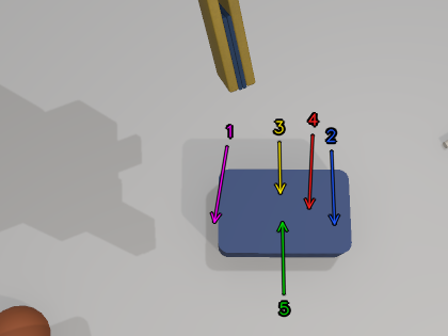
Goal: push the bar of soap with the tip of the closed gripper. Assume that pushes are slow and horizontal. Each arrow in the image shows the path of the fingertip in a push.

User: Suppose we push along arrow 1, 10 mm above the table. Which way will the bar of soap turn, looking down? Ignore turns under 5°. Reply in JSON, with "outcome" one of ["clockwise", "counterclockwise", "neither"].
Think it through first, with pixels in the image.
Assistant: The push goes from [227, 146] to [214, 222].
In the image, it goes mostly down.
The center of mass is at [282, 214].
The push's line passes left of the center of mass.
Pushing down, left of the center of mass, turns it counterclockwise.
Answer: {"outcome": "counterclockwise"}
